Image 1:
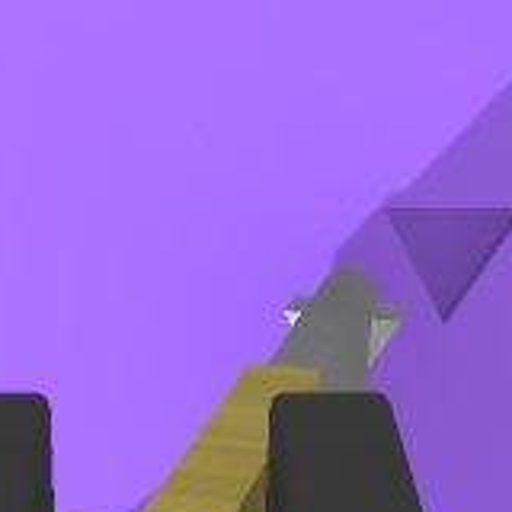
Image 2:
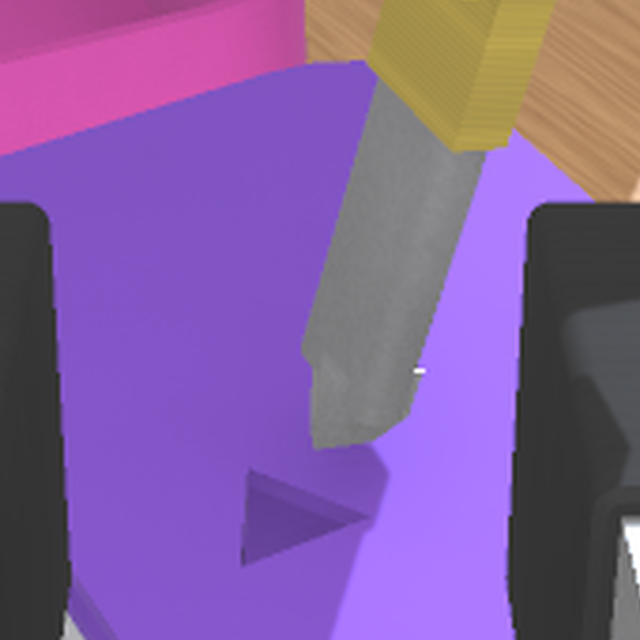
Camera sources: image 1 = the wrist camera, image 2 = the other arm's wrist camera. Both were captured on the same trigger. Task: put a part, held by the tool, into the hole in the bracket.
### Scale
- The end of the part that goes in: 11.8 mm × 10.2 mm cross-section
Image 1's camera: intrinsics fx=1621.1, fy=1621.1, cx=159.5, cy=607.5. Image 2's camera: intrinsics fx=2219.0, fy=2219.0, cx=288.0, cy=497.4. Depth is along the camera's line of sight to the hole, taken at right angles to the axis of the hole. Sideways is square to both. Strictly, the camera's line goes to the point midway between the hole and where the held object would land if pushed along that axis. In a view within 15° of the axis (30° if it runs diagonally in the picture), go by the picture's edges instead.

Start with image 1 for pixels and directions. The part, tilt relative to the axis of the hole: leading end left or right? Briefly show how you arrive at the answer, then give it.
Leading end at [357, 320]
30 mm back along its center line: [299, 420]
If it were straight, that would be at [392, 440]
The difference has a component of 78.1 px left
At about 11.25 px/mm, that's 78.1 / 11.25 = 6.9 mm
Its back end leans asin(6.9 / 30) = 13° that way, so its leading end points right
=> right

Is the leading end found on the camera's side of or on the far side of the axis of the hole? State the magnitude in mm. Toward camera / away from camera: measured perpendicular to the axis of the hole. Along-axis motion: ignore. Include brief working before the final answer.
Image 1: leading end at [357, 320], hole at [451, 248]
Image 2: leading end at [334, 433], hole at [286, 516]
Let g be the gap along the axis, d the offset away from image 1's camera, and s the offset to the right in image 1
s ≈ -11.7 mm
In image 1 it looks 2.1 mm out along the axis: 0.35 g + 0.93 d + 0.09 s = 2.1
In image 2 it looks 8.2 mm out along the axis: 0.73 g + 0.44 d - 0.52 s = 8.2
Solving: g = 1.1 mm, d = 3.0 mm
=> far side, 3.0 mm

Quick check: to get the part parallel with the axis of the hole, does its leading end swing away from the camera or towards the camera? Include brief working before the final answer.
Leading end at [357, 320]
30 mm back along its center line: [299, 420]
If it were straight, that would be at [392, 440]
The difference has a component of 47.2 px towards the camera
At about 10.13 px/mm, that's 47.2 / 10.13 = 4.7 mm
Its back end leans asin(4.7 / 30) = 9° that way, so its leading end points away from the camera
=> towards
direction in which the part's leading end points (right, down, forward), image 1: [0.27, -0.45, 0.85]
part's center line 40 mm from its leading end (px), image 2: [439, 90]
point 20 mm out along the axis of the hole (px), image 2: [278, 359]
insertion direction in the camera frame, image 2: [0.04, 0.74, 0.67]
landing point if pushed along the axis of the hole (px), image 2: [334, 442]
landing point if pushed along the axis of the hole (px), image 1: [355, 316]

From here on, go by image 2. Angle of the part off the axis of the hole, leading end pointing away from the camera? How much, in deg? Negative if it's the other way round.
-5

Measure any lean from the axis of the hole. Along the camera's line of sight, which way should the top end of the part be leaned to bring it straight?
Toward the camera
